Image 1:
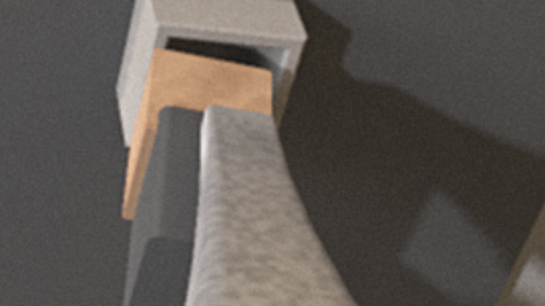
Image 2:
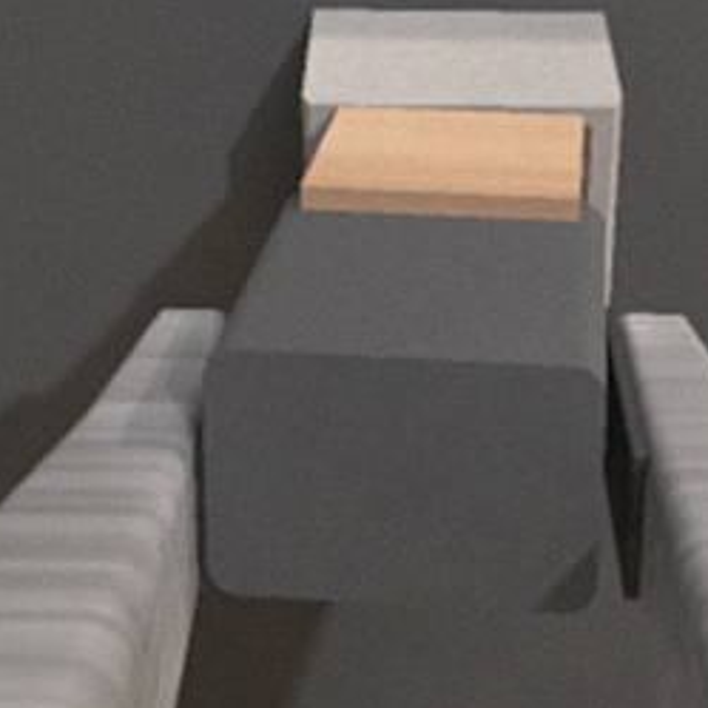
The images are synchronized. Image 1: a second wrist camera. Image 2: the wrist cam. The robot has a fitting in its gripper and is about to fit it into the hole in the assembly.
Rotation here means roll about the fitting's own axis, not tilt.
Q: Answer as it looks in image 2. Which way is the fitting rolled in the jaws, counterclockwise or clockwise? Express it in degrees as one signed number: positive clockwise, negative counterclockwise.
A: 0
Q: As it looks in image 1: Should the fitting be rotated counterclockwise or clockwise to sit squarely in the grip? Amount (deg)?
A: 0°
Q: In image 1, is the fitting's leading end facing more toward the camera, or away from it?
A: Away
